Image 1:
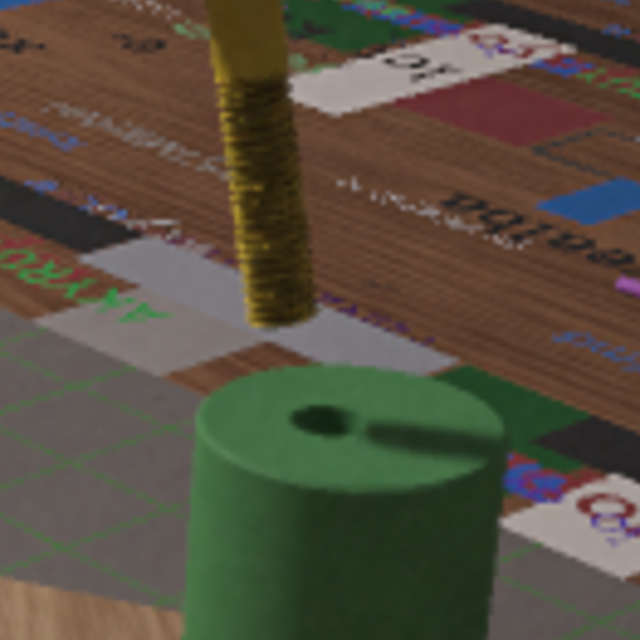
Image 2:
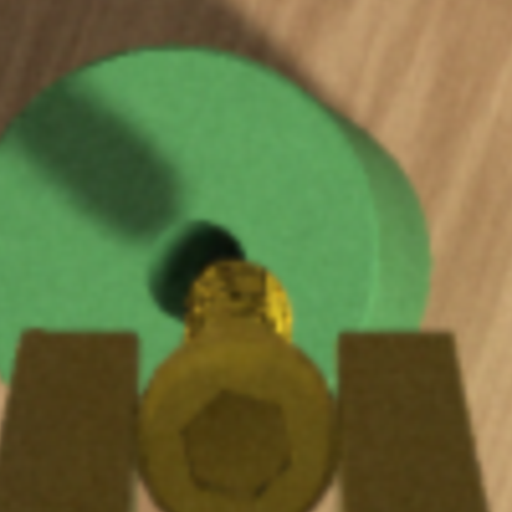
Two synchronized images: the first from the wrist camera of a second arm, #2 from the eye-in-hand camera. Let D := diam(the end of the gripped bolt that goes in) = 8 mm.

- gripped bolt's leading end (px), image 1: x=283, y=317
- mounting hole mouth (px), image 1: x=327, y=421
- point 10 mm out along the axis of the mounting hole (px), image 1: x=335, y=335
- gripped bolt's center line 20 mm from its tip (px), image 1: x=260, y=136
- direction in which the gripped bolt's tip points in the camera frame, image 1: [0.16, 0.91, 0.38]
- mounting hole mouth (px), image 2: x=197, y=272
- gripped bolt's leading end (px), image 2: x=238, y=309
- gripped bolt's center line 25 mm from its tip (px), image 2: x=238, y=367
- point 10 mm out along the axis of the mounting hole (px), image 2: x=178, y=270
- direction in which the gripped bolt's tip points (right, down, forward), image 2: [-0.06, -0.07, 1.00]
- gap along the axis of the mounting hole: 11.7 mm
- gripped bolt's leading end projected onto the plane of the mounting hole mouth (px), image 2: x=257, y=308
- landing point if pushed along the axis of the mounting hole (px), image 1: x=275, y=417

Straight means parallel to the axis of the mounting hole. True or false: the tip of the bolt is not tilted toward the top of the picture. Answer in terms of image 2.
False

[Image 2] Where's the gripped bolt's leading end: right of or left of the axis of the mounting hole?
right

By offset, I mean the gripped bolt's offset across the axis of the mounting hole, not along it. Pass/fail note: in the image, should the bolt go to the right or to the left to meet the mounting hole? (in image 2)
To the left

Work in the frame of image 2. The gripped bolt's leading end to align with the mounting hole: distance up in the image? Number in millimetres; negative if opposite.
+2.9

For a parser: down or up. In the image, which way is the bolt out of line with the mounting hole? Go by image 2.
down

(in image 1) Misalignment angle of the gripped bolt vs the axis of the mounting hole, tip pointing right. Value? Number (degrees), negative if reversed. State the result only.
+11.1

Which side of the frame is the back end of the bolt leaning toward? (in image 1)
Left
